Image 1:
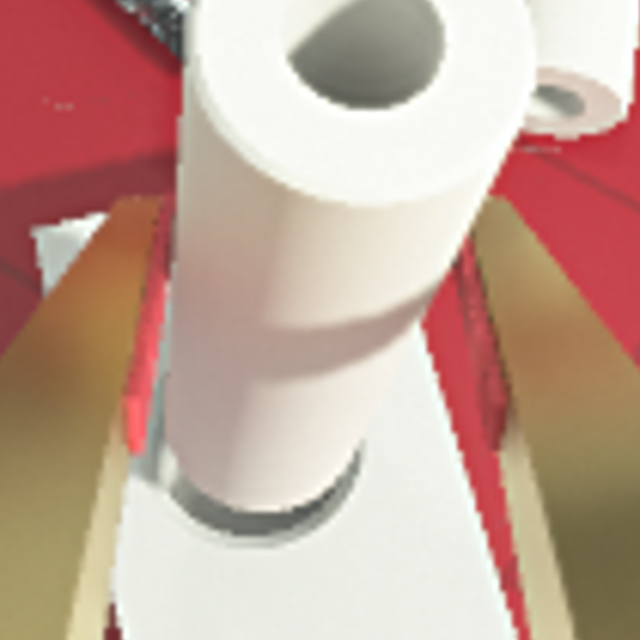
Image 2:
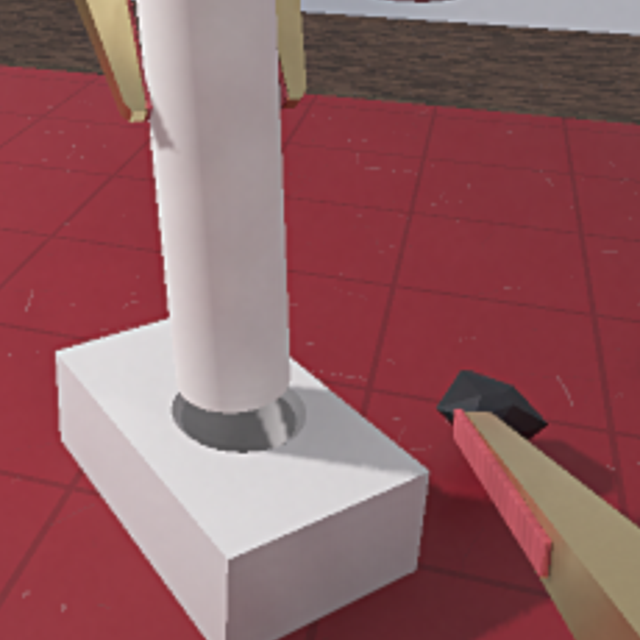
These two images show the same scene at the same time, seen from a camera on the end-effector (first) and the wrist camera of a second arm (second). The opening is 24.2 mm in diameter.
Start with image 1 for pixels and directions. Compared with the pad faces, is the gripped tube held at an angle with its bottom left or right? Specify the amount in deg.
Left, 5 deg
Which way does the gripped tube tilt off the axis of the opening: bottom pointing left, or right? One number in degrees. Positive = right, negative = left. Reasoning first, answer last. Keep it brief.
Bottom at (261, 417)
50 mm back along its center line: (299, 278)
If it were straight, that would be at (250, 280)
The difference has a component of 49.5 px right
At about 11.0 px/mm, that's 49.5 / 11.0 = 4.5 mm
Its top leans asin(4.5 / 50) = 5° that way, so its bottom points left
So: -5
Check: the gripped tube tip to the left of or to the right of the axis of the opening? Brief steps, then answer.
Bottom at (261, 417), opening at (250, 440)
Gap along the axis ≈ 8.9 mm
Pushed straight in, it lands at (263, 435)
Its miss has a component of 12.9 px right
Scale that way ≈ 8.06 px/mm
Offset = 12.9 / 8.06 = 1.6 mm
So: Right
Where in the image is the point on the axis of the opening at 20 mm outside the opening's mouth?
(245, 398)
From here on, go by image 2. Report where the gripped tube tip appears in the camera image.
(233, 376)
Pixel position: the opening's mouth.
(238, 409)
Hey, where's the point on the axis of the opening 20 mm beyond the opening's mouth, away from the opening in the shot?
(241, 327)
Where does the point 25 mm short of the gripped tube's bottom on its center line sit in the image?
(225, 270)
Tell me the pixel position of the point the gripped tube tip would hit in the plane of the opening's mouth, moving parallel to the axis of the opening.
(232, 412)
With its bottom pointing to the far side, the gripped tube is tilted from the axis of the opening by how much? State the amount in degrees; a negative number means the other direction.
2
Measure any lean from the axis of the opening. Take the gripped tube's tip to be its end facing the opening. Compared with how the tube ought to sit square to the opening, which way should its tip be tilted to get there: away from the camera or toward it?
Toward it
